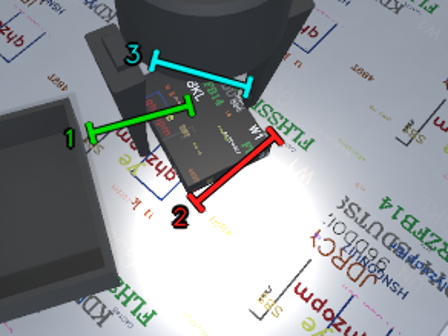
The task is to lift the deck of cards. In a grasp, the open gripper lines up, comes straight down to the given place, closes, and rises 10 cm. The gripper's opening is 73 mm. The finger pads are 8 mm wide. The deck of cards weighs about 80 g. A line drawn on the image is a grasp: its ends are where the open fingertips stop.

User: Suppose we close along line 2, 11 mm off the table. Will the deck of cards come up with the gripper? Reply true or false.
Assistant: false
